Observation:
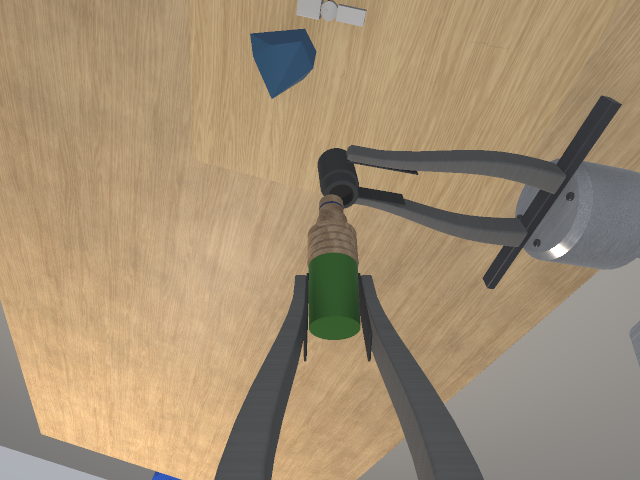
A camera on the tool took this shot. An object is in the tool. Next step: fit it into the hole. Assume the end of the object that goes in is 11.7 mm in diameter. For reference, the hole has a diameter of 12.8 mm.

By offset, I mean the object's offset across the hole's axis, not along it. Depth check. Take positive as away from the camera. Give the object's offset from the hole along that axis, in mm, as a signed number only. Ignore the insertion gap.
-4.5
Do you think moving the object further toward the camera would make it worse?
Yes
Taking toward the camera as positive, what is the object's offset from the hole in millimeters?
4.5 mm
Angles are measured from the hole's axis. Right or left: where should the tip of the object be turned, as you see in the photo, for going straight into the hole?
left
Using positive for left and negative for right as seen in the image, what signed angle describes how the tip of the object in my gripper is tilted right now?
-5°
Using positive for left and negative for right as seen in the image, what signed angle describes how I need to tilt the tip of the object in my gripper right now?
5°
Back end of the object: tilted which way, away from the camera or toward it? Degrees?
Away from the camera, 10°
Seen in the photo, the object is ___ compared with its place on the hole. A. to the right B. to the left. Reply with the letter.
B
